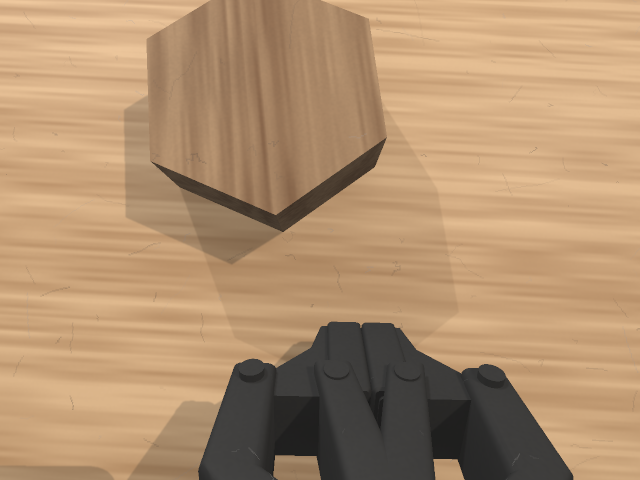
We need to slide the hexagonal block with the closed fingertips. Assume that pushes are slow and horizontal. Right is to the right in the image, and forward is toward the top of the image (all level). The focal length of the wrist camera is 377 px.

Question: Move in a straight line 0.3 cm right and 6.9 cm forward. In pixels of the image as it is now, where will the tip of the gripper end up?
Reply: (363, 85)

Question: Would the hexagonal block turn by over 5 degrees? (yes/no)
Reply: yes
